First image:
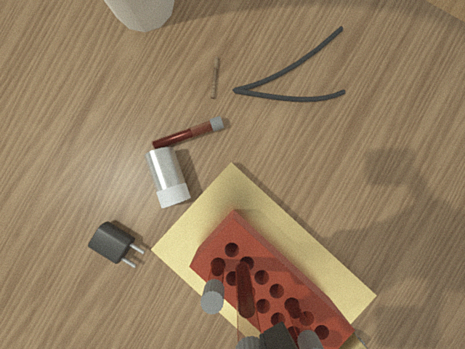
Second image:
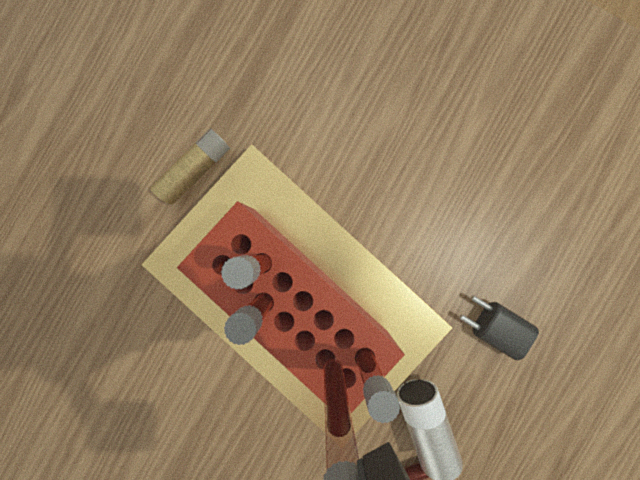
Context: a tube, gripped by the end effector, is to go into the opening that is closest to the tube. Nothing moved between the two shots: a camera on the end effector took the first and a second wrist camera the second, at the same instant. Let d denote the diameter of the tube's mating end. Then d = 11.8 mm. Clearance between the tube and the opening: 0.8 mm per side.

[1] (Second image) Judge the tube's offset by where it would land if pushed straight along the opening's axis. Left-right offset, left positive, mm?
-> -4.4 mm
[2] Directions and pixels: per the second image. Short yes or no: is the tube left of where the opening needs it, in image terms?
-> No
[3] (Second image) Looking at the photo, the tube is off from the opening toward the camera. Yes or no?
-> No
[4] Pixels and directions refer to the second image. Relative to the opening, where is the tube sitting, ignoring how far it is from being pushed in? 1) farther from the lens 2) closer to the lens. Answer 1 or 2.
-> 1
